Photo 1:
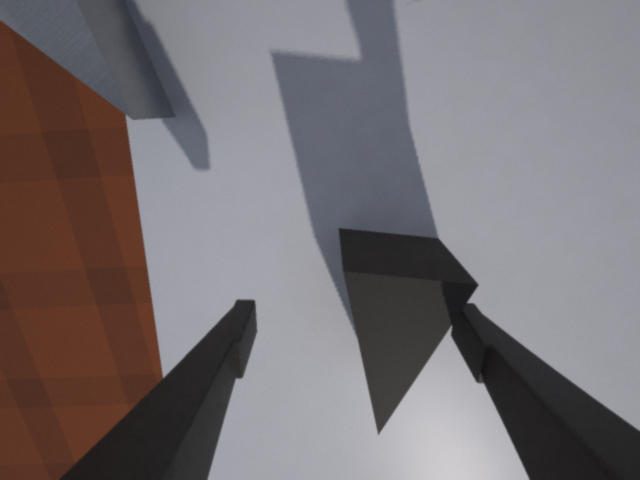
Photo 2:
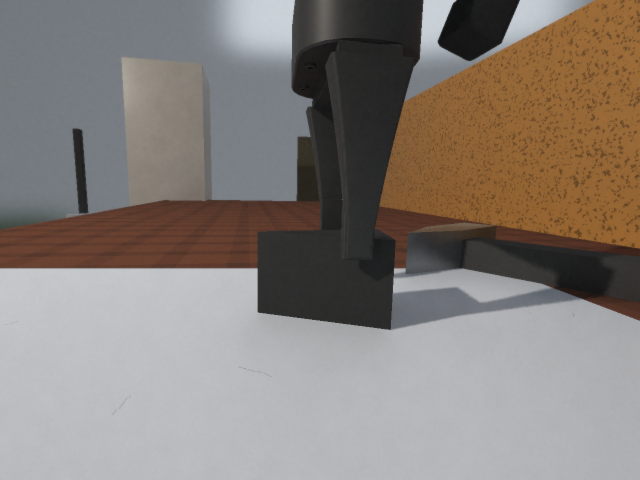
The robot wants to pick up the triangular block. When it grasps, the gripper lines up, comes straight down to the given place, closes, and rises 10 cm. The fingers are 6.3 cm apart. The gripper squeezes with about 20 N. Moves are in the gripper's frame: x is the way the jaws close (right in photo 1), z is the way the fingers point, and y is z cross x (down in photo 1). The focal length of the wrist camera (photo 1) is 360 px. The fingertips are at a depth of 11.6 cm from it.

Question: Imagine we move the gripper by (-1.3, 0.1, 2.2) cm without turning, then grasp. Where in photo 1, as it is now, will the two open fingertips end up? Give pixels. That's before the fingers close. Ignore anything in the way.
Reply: (233, 286) and (399, 288)

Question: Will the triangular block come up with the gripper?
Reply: No

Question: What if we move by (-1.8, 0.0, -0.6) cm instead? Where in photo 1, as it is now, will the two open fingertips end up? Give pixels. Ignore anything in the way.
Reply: (193, 326) and (398, 329)
